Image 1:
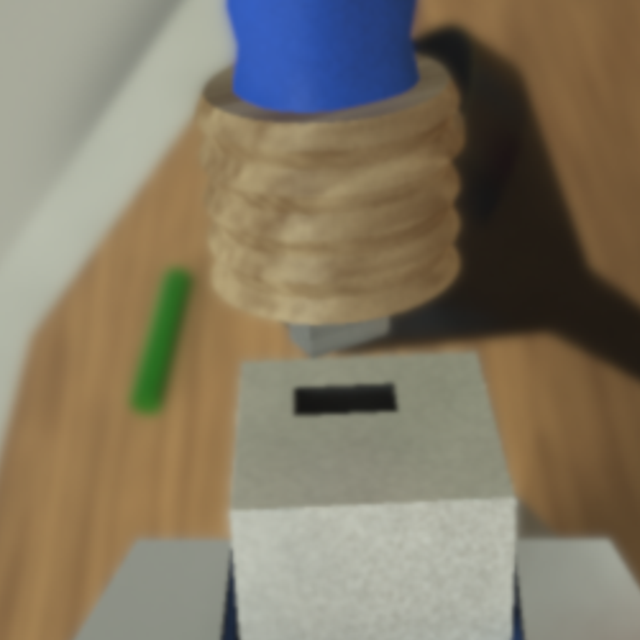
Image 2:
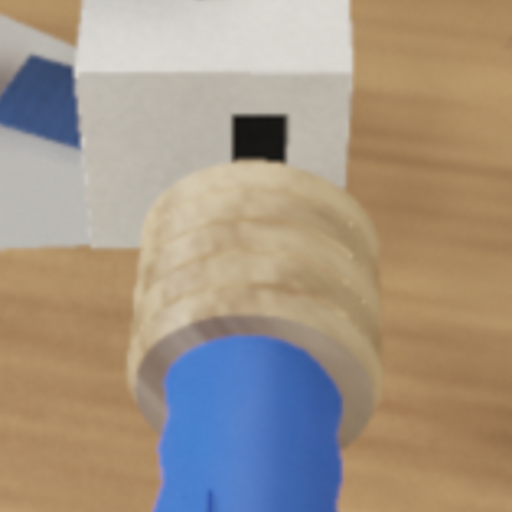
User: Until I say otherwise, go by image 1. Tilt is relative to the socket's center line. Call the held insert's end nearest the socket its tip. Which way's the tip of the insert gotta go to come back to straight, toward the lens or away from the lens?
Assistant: Toward
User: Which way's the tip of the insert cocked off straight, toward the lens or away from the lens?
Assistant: Away
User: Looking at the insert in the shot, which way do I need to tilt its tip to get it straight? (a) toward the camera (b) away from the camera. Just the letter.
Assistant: a
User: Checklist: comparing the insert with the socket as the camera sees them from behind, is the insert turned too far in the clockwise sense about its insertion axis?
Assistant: No
